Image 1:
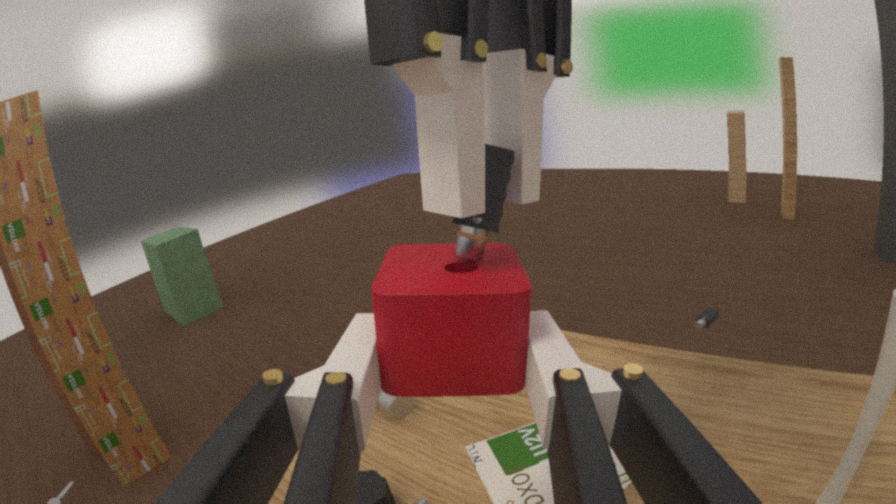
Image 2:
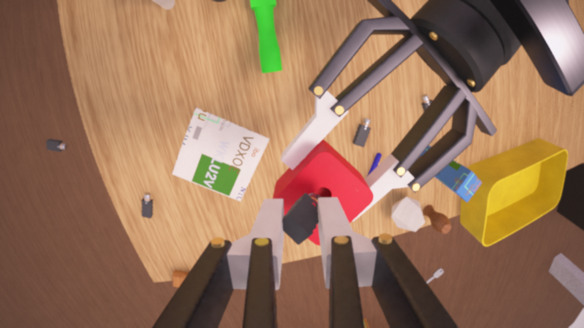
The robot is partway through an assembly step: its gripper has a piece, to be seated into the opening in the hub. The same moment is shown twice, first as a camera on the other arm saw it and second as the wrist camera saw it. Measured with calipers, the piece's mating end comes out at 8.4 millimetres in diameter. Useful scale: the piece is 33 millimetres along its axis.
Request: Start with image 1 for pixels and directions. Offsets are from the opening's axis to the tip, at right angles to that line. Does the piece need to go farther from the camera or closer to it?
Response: Closer to the camera, by 4.4 mm.

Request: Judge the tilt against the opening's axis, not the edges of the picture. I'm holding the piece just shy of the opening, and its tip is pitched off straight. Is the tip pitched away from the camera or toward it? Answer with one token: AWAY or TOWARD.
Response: TOWARD

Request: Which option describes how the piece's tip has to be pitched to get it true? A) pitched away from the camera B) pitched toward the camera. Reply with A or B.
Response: A

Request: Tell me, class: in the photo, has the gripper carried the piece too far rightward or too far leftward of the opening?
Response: It has carried it too far rightward.

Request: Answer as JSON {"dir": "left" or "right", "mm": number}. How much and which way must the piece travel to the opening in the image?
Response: {"dir": "left", "mm": 1.8}

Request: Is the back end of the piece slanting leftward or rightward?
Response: It slants rightward.
